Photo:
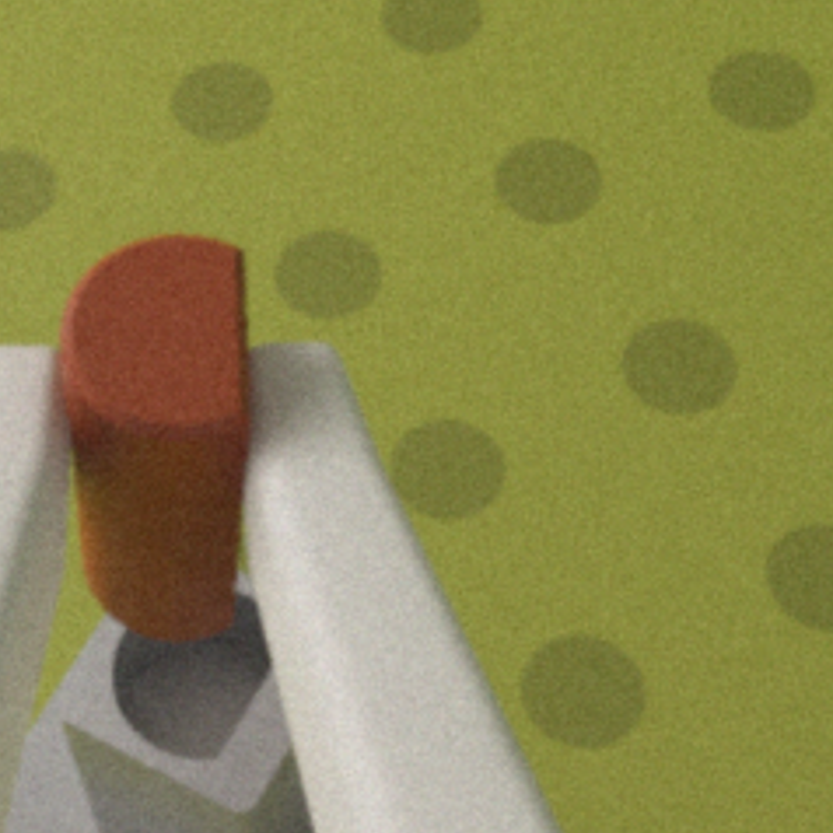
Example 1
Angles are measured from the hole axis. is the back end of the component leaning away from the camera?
no
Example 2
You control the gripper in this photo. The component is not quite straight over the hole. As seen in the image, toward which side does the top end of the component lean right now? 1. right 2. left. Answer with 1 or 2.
1
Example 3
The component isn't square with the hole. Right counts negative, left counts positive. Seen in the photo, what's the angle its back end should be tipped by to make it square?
4°
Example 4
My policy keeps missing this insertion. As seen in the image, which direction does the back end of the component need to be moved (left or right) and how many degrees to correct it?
Left, 4 degrees
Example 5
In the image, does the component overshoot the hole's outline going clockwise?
No.
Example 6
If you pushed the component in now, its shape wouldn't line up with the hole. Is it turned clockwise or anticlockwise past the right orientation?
It's turned anticlockwise past it.
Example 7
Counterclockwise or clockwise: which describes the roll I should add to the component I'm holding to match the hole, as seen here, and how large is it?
Clockwise, 31°.
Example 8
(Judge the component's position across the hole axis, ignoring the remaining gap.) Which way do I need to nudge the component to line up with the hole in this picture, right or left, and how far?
Right, 1 mm
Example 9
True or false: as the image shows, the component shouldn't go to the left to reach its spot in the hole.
True
